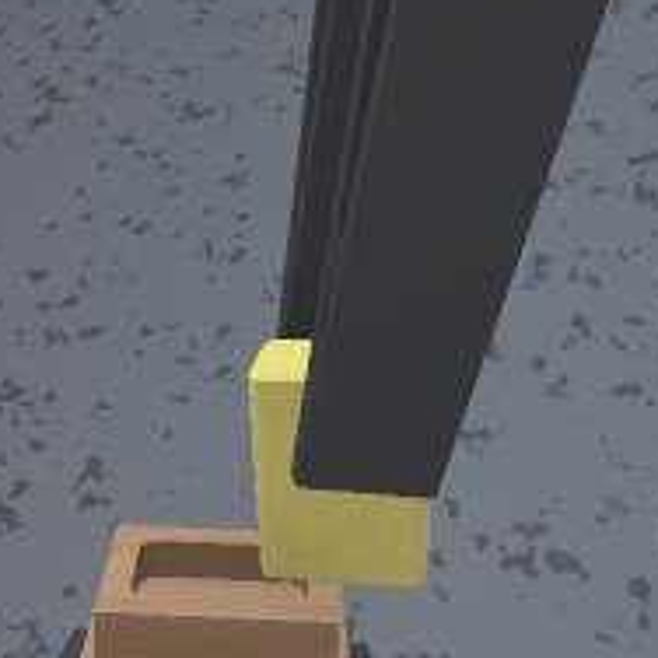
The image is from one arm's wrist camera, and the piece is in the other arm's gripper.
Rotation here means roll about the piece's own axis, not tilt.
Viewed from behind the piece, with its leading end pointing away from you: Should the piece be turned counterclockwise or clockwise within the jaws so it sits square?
counterclockwise

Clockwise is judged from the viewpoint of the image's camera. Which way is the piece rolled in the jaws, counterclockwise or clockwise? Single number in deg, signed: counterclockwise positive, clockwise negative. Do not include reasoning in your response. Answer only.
-19

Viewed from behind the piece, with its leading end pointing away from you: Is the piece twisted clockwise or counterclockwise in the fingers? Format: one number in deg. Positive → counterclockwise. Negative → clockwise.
-19
